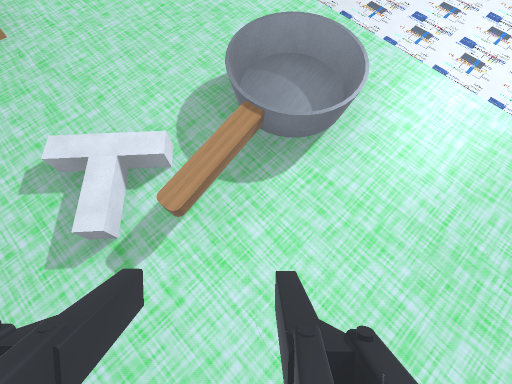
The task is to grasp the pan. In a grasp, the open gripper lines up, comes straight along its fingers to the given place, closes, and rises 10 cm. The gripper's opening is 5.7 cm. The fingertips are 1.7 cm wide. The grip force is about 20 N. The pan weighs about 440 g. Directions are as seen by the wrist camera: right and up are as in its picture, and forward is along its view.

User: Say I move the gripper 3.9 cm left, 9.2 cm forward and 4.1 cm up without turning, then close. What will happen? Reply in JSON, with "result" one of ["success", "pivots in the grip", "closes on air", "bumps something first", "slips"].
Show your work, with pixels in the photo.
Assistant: Open fingertips: [142, 192] and [215, 193]
Their height above the table: 3.3 cm
Way in: clear.
The fingers overlap it by 1.3 cm from their tips.
Width at the pads: 3.2 cm
Once gripped, the pads press on it about 20° from head-on.
Weight: about 440 g
Center of mass: [288, 86]
That's more twist than the pads can resist.
Answer: {"result": "pivots in the grip"}
